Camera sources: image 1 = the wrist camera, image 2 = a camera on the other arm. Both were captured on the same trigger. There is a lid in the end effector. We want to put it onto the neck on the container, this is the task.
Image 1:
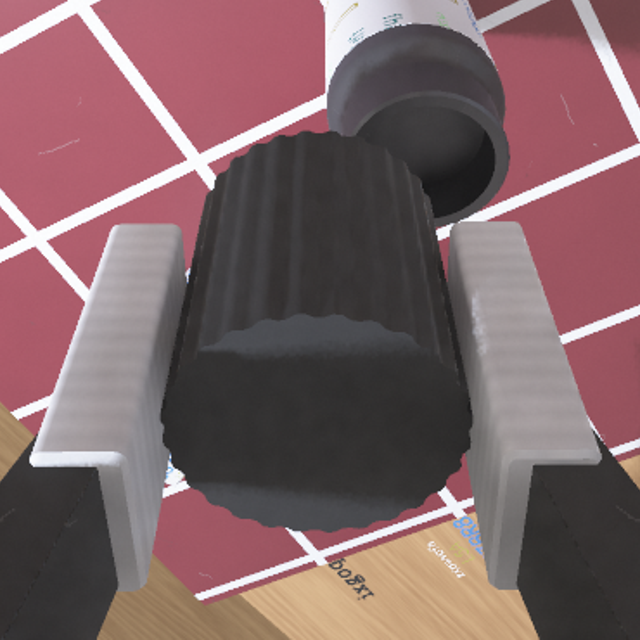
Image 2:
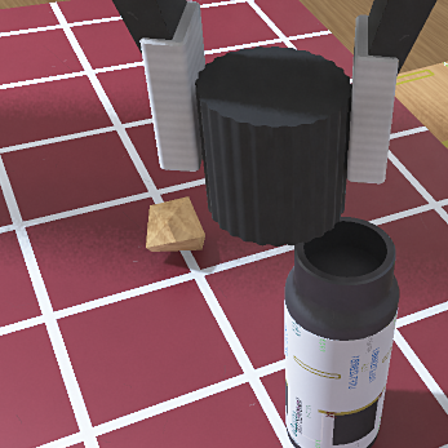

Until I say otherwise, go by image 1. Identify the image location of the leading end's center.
[317, 228]

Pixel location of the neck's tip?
[426, 164]

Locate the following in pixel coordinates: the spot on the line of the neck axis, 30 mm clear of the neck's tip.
[458, 314]

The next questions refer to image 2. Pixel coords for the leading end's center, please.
[277, 201]

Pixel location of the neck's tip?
[345, 248]

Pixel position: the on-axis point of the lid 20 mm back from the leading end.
[275, 129]

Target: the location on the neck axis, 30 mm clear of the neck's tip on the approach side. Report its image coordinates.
[352, 149]

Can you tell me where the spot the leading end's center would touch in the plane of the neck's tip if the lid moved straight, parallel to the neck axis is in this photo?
[278, 244]

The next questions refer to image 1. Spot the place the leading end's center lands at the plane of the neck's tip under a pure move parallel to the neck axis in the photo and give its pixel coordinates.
[317, 167]

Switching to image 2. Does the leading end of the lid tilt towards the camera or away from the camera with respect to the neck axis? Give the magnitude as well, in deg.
0 degrees

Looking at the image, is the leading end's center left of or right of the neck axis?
left

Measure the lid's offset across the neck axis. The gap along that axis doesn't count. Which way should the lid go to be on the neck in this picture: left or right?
right

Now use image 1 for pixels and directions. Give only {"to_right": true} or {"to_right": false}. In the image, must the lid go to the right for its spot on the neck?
{"to_right": true}

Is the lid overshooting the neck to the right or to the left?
left
